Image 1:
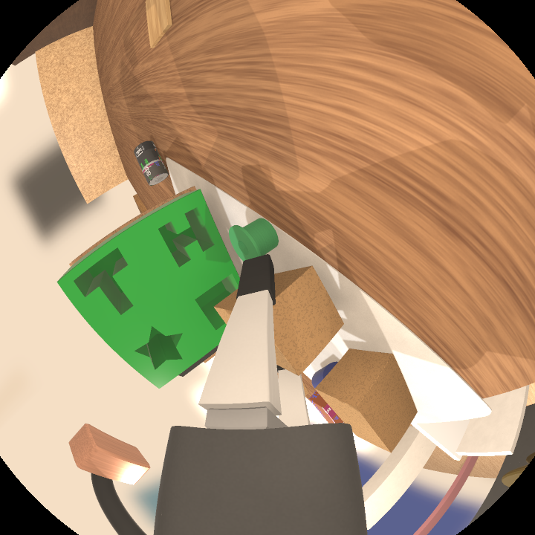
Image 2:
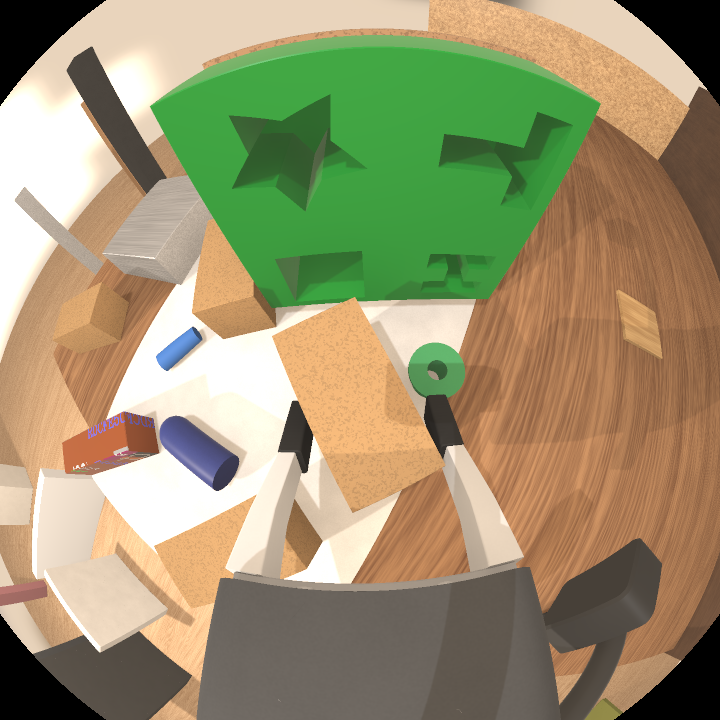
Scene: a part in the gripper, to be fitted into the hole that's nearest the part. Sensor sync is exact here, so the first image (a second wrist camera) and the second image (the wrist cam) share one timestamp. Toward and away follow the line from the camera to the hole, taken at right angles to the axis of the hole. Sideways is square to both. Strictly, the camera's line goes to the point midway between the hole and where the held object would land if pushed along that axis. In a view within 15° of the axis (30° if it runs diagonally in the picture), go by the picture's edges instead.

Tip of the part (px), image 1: [246, 311]
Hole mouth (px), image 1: [223, 303]
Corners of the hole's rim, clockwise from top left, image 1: [194, 299], [232, 273], [248, 305], [215, 330]
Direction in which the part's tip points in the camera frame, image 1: [-0.46, 0.13, 0.88]
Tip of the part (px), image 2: [320, 332]
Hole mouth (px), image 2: [324, 279]
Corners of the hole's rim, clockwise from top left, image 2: [274, 259], [362, 250], [364, 297], [295, 301]
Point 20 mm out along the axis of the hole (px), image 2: [323, 311]
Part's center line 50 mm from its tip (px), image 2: [362, 419]
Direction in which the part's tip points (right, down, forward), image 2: [-0.44, -0.86, 0.26]
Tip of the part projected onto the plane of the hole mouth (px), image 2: [322, 287]
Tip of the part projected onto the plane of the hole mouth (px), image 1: [231, 300]
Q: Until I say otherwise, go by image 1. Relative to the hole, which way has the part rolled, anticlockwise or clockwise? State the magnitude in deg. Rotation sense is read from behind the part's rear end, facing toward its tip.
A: Clockwise, 0.4 degrees
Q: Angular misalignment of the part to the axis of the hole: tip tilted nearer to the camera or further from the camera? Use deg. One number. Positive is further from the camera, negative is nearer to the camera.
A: 22.7
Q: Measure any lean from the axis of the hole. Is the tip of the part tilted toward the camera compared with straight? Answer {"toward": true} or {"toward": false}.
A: {"toward": false}
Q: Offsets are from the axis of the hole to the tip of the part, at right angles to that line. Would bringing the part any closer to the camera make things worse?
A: No
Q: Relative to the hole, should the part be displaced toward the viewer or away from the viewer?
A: Toward the viewer
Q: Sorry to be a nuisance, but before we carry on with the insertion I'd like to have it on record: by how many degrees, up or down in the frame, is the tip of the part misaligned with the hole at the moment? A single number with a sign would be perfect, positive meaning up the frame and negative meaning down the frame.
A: -9.1°
